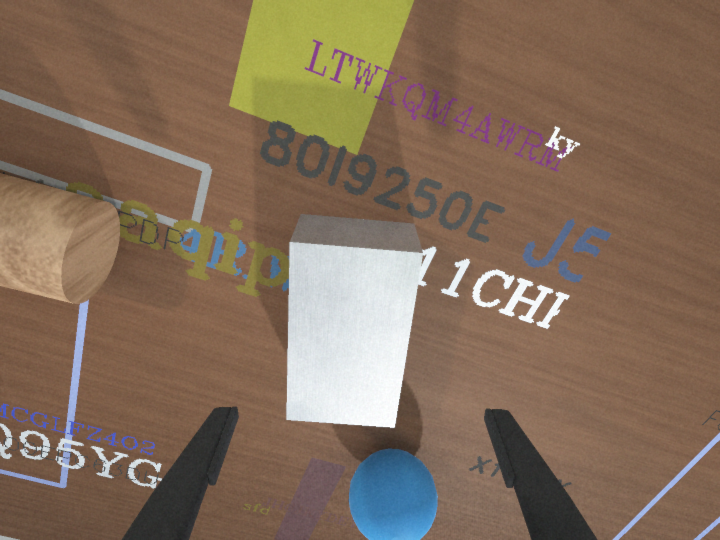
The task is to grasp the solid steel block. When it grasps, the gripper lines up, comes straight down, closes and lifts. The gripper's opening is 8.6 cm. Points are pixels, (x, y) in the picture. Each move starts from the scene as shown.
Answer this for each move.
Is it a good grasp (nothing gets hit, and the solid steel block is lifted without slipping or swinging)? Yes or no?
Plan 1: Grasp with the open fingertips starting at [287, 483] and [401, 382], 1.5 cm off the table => No
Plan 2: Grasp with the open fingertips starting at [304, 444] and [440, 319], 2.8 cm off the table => No
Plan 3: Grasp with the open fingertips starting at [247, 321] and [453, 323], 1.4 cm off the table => Yes
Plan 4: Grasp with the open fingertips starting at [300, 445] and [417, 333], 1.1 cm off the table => No
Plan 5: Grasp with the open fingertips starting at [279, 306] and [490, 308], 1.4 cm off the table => Yes
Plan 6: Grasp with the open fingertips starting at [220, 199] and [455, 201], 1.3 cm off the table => No
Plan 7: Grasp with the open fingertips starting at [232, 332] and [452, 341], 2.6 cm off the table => Yes
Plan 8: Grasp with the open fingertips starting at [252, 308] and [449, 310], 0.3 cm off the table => Yes
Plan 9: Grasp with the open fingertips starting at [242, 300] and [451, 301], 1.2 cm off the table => Yes
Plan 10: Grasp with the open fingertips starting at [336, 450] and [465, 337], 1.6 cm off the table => No
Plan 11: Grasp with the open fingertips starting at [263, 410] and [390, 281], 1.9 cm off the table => No
